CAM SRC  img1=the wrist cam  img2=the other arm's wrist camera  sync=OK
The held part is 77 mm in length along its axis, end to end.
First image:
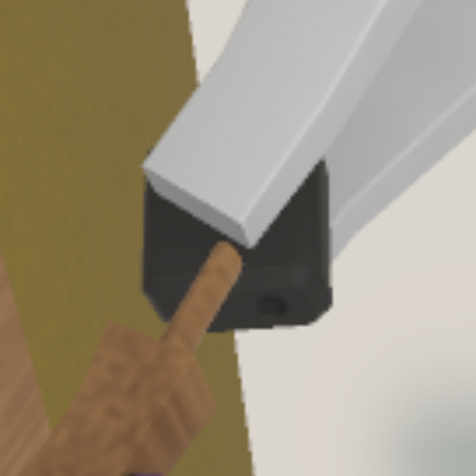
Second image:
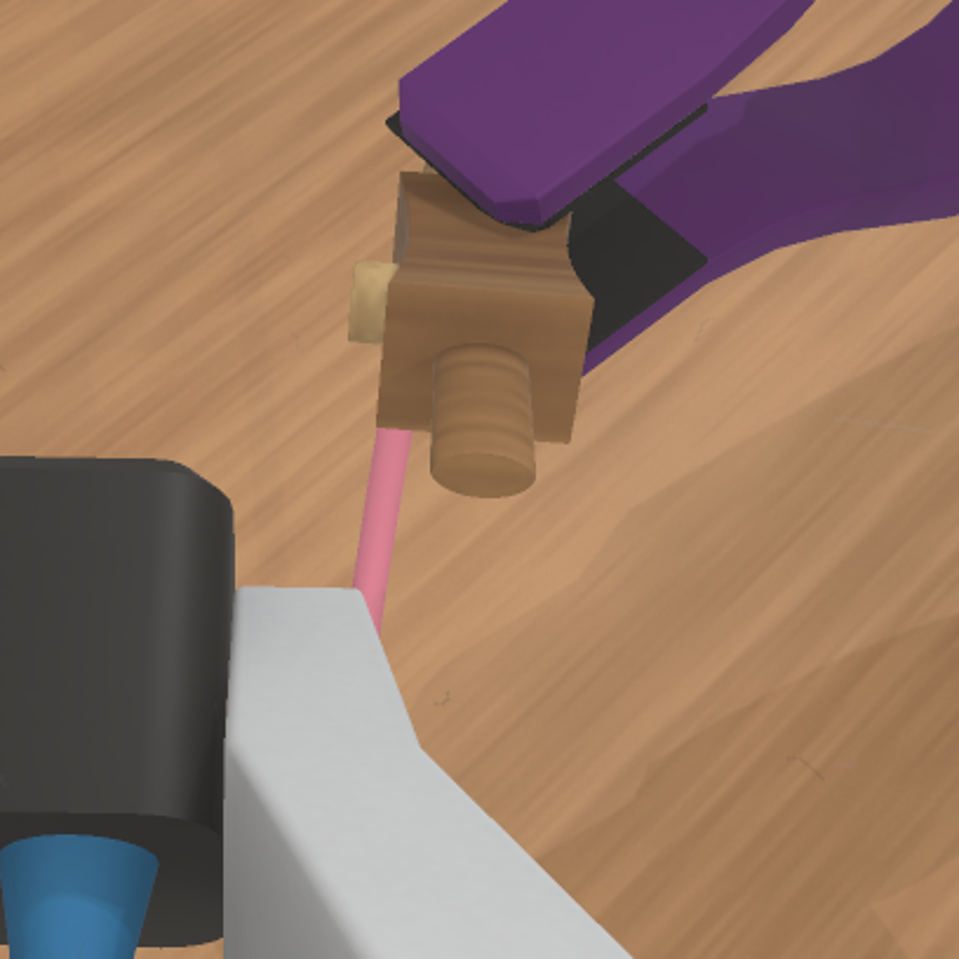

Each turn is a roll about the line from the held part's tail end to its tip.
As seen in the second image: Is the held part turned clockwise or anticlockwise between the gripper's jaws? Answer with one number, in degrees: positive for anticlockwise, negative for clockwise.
-15

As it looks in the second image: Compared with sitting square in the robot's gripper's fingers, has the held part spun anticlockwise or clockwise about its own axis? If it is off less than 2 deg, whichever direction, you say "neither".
Clockwise
